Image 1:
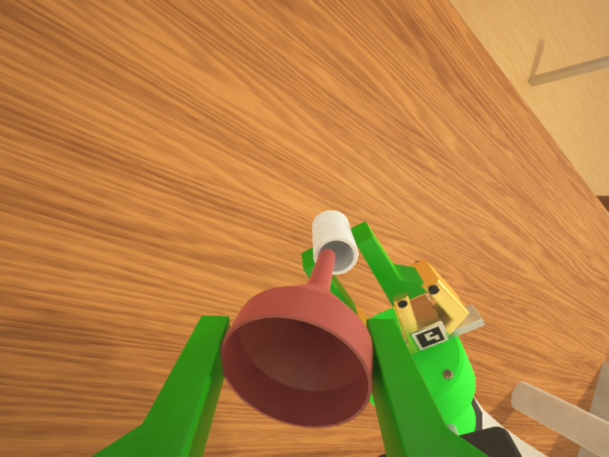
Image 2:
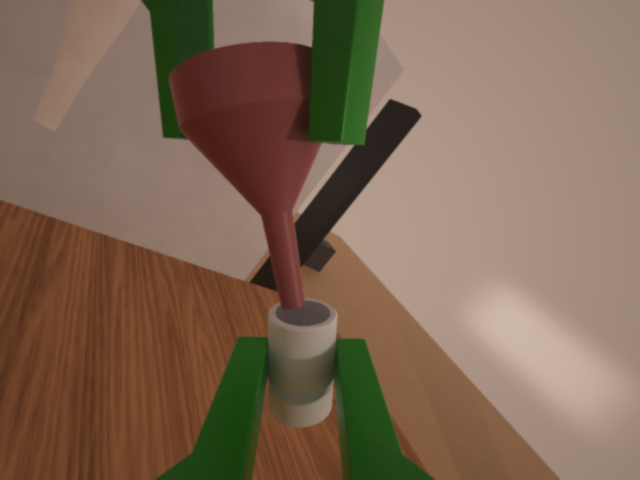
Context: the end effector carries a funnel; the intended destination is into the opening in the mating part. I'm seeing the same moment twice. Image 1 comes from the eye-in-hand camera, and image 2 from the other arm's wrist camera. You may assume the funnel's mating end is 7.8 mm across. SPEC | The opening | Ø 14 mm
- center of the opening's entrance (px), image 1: [335, 256]
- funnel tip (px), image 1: [327, 255]
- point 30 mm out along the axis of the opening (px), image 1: [345, 306]
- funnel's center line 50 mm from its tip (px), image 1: [297, 357]
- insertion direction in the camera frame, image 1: [0.00, -0.42, 0.91]
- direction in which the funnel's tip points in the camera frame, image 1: [0.21, -0.42, 0.88]
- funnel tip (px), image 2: [293, 304]
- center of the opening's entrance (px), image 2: [303, 312]
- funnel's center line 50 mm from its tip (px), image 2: [257, 103]
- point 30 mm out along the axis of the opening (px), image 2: [306, 192]
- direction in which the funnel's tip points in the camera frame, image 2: [0.16, 0.97, 0.16]
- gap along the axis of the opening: 1 mm
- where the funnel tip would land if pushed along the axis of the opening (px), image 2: [293, 307]
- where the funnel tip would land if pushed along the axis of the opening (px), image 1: [327, 254]
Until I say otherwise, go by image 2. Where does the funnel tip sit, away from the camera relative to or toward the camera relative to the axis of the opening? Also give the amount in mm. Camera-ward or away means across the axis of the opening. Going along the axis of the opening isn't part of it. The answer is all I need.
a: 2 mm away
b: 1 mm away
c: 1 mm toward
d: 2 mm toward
a
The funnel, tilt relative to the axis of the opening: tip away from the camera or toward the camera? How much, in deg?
toward, 6°
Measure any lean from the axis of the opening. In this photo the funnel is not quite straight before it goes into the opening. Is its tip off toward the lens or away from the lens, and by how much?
Toward the lens, 6°
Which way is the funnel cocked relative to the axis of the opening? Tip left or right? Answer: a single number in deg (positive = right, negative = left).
+11
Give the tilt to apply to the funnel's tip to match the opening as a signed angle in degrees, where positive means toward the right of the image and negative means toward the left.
-11°
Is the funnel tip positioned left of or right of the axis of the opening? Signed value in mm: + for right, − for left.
-3
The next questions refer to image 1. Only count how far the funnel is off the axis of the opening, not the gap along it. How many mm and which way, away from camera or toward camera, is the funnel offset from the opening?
1 mm toward the camera.
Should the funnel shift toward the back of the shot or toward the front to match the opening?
Toward the back
